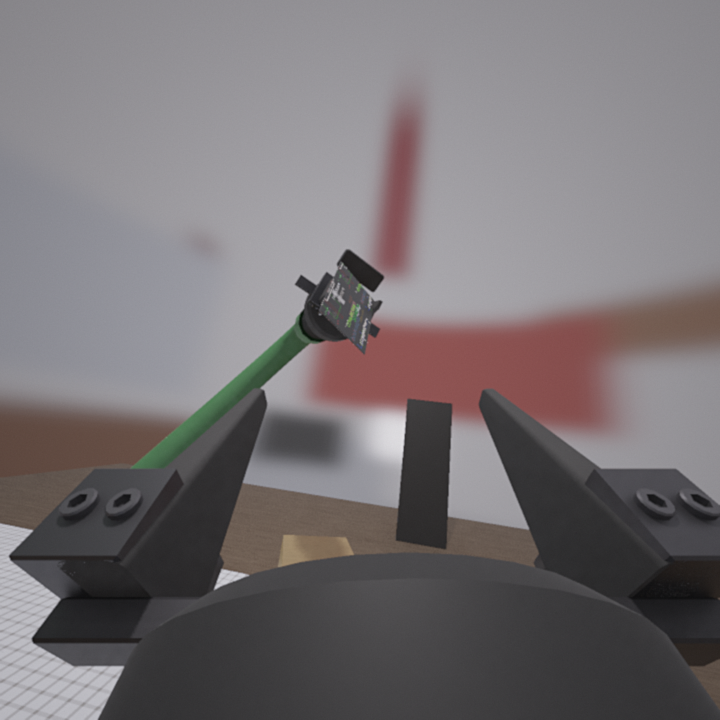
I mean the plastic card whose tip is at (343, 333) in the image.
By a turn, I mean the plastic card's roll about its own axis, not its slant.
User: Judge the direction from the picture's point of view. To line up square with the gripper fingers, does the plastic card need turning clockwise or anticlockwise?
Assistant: anticlockwise

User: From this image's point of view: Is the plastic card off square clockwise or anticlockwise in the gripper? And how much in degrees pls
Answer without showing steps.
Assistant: clockwise, 14 degrees

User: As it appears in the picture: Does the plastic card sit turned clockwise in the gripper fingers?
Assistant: yes

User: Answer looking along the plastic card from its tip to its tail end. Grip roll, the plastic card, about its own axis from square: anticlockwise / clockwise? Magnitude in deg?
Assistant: clockwise, 14 degrees
